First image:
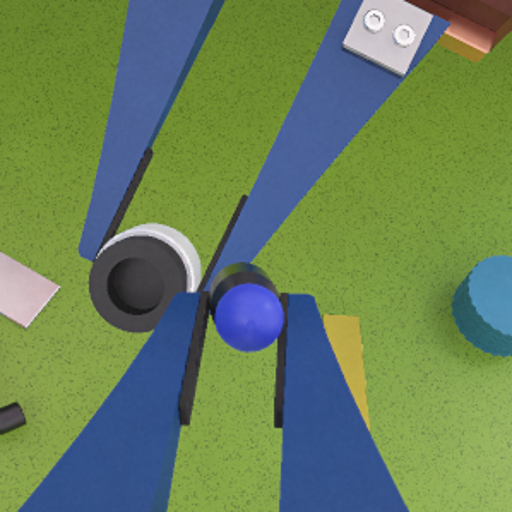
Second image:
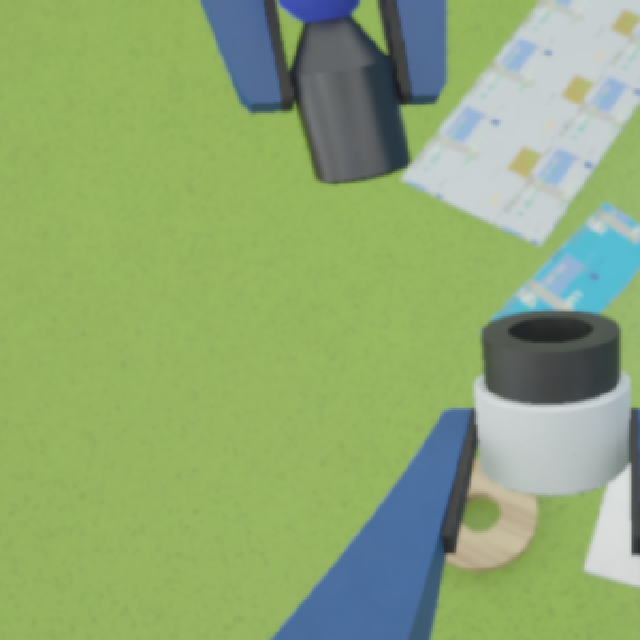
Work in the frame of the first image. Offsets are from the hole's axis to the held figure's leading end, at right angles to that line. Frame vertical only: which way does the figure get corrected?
Toward the bottom

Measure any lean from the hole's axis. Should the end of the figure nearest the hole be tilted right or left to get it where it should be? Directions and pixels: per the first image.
right

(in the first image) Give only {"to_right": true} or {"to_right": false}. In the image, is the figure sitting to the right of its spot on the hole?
{"to_right": true}
